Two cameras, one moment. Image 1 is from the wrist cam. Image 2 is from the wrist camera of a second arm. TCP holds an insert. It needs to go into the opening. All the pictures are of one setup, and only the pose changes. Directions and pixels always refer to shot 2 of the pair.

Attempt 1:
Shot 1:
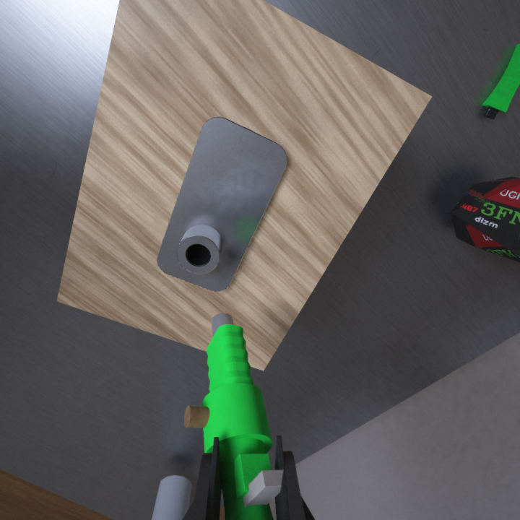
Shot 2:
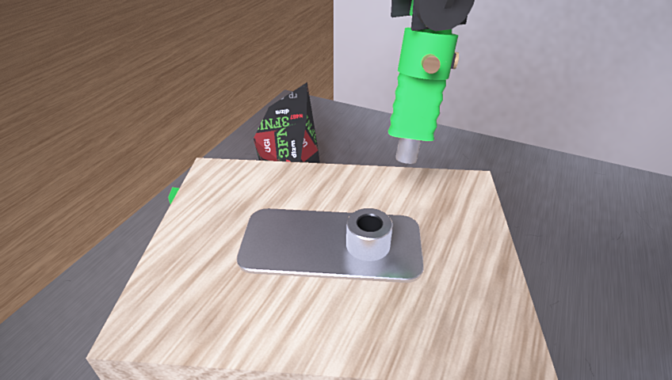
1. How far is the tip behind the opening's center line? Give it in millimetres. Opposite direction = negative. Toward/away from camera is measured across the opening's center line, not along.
22

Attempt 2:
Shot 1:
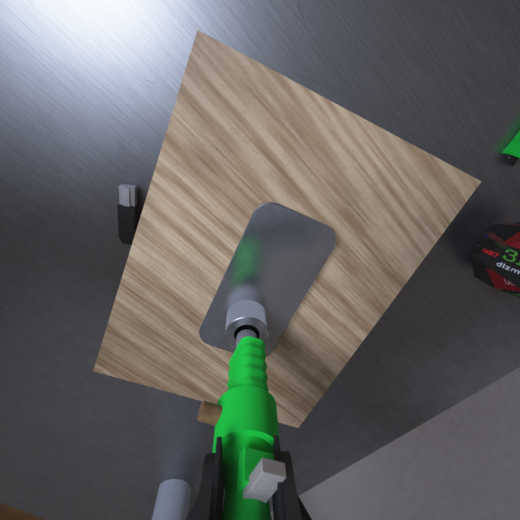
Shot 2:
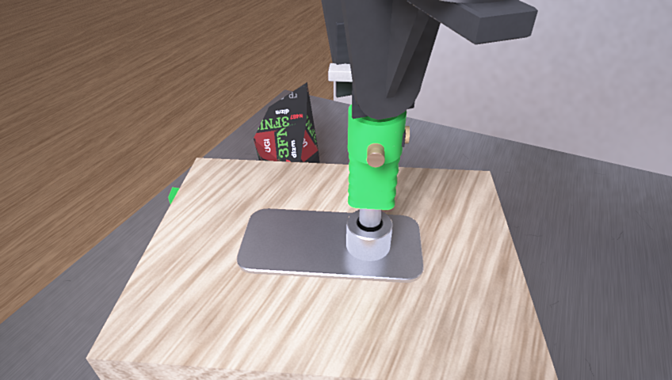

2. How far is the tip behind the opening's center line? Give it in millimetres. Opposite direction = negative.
0
